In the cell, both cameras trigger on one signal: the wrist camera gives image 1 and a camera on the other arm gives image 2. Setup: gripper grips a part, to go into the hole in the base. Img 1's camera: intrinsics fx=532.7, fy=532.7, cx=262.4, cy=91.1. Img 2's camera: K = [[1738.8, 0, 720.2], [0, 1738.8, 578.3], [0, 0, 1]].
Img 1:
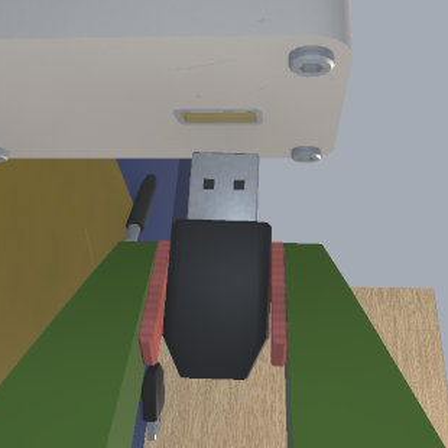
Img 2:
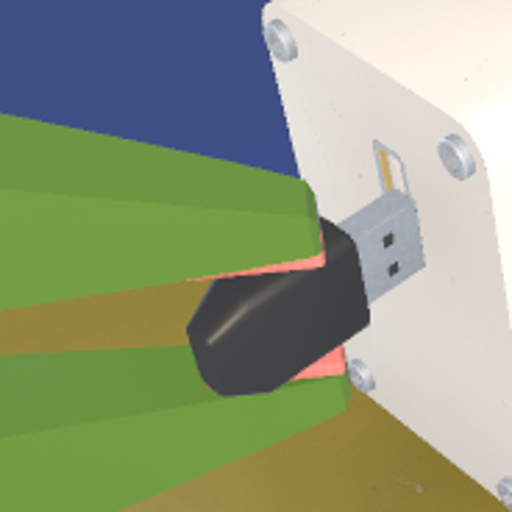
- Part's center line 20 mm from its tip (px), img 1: [220, 271]
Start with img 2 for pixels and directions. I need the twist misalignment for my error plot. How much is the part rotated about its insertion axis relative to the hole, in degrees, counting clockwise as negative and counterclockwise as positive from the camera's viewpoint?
-4°
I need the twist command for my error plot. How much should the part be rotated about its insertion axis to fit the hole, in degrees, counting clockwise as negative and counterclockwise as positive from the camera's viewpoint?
4°
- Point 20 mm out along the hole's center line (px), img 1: [212, 237]
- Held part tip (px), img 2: [410, 227]
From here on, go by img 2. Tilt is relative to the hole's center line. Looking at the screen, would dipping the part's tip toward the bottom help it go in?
Yes
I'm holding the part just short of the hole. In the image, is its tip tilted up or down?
Up
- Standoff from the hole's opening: 4.0 mm
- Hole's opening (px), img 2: [395, 190]
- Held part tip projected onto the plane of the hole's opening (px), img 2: [433, 214]
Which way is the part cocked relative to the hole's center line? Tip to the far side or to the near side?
Far side
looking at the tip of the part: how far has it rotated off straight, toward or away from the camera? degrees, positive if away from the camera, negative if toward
+3°
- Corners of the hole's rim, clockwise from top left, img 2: [376, 145], [399, 160], [413, 234], [391, 218]
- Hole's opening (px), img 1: [218, 117]
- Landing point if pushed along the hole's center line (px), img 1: [227, 134]
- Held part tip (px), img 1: [226, 155]
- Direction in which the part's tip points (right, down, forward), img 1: [0.03, -0.94, 0.34]
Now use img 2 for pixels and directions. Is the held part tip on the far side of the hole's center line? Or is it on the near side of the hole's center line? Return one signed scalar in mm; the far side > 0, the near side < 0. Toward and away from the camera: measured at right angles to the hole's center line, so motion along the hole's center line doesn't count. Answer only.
-7.0
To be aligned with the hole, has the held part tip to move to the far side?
Yes
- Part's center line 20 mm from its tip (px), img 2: [300, 300]
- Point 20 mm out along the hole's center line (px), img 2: [280, 253]
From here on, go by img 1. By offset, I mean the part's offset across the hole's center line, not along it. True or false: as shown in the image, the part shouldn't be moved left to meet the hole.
False
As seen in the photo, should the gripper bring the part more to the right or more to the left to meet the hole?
It should bring it more to the left.
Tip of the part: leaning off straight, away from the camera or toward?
Toward
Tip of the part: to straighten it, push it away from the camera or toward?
Away
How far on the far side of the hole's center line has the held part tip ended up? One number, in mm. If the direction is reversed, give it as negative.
8.7
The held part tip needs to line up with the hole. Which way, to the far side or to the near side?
Near side
